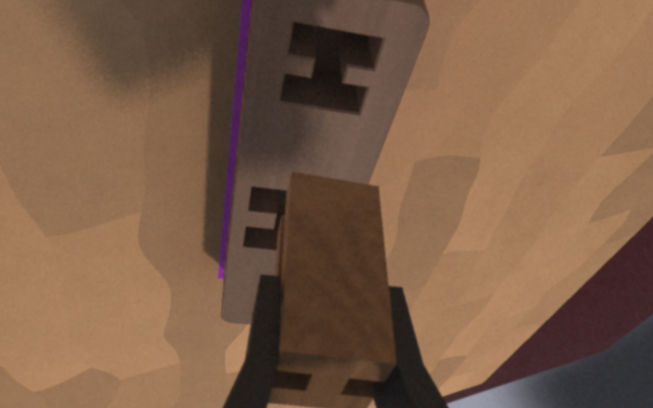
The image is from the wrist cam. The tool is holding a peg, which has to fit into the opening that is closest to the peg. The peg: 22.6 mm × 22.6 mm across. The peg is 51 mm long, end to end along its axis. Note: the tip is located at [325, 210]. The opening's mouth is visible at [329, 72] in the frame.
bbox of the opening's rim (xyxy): [281, 23, 380, 113]
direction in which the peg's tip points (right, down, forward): [0.00, -0.78, 0.62]
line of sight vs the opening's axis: 33.5°
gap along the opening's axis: 35.7 mm
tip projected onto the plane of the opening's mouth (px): [320, 124]
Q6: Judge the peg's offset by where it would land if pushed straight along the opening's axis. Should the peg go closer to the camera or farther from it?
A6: Closer
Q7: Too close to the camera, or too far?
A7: Too far.
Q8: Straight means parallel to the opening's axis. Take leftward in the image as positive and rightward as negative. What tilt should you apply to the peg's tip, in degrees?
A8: 2.4°
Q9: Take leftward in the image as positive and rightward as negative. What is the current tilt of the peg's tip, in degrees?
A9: -2.4°
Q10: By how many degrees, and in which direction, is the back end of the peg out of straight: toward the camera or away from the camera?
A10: 3.6°, toward the camera
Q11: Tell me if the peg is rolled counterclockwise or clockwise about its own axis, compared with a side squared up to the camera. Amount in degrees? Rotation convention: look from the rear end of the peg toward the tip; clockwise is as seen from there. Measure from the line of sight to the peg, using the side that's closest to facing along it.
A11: 12.8° clockwise
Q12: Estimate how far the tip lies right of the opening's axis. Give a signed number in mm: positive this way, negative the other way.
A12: -3.8
